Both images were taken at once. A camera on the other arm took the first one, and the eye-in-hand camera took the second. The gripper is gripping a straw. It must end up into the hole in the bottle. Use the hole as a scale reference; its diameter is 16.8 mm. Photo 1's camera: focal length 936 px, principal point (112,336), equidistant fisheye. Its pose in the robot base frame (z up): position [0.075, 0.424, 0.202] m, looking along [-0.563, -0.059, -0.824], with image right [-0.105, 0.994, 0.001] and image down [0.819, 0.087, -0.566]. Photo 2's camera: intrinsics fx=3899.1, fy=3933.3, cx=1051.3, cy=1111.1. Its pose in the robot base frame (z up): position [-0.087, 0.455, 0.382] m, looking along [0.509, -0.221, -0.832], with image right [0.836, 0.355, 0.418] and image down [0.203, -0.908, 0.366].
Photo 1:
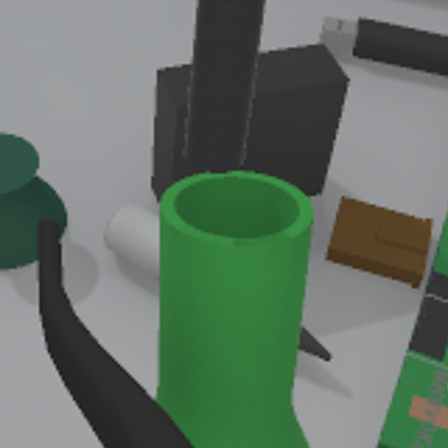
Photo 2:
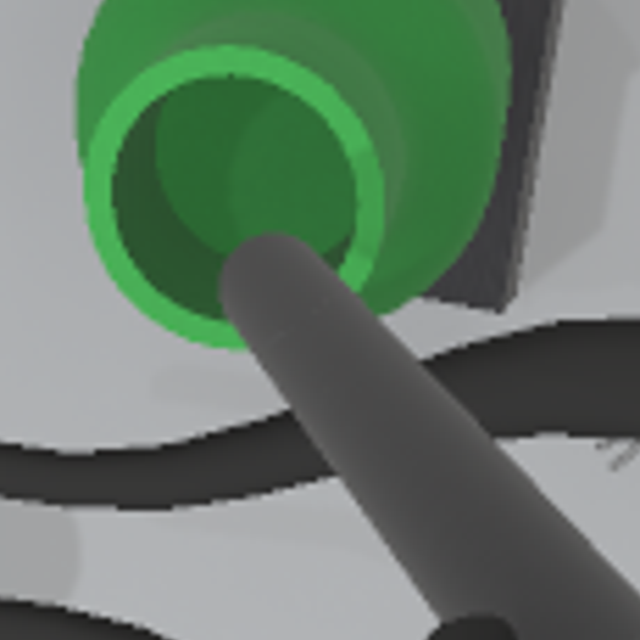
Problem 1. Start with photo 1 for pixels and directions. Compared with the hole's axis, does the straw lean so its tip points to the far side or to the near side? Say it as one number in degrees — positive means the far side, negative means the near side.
10
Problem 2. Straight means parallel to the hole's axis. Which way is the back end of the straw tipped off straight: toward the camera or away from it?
The back end is tipped toward the camera.
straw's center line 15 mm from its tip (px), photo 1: (226,50)
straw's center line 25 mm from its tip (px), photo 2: (320,344)
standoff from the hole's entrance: 9.6 mm
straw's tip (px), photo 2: (275,289)
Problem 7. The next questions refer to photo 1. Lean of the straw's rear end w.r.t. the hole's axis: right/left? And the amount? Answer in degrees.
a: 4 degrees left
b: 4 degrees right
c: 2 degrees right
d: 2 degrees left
b
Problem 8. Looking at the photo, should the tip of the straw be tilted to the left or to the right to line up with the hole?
To the right.
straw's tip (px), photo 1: (214,155)
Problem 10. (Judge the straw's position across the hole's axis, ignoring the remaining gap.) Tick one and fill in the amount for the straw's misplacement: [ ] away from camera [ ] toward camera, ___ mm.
Toward camera, 4.7 mm
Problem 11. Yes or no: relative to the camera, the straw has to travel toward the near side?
No
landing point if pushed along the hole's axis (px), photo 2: (284,270)
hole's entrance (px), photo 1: (237,205)
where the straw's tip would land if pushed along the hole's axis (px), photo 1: (211,222)
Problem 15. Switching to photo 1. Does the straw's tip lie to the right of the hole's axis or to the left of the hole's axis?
left
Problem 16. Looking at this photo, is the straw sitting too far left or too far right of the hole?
It's sitting too far left.
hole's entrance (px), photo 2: (235,200)
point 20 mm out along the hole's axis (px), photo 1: (244,64)
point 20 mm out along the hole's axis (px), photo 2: (209,236)
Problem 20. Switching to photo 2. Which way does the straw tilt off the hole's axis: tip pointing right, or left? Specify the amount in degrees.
10 degrees left
